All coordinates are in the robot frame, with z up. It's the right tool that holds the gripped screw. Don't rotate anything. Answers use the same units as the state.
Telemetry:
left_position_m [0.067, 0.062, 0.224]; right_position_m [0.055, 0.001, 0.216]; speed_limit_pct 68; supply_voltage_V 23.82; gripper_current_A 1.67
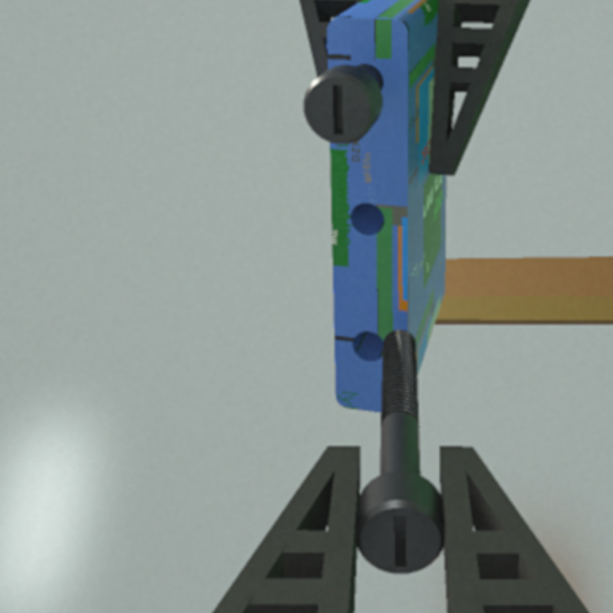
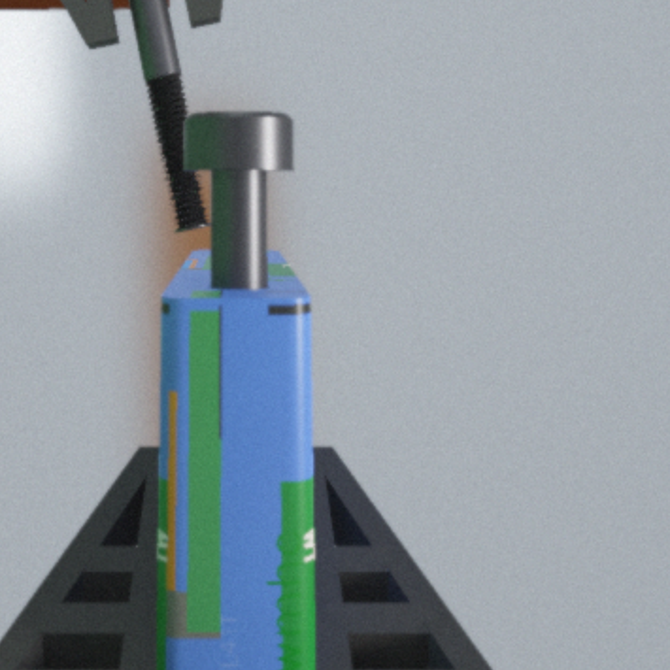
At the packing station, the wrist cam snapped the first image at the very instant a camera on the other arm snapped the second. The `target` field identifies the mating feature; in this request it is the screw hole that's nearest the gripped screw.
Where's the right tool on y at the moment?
0.001 m
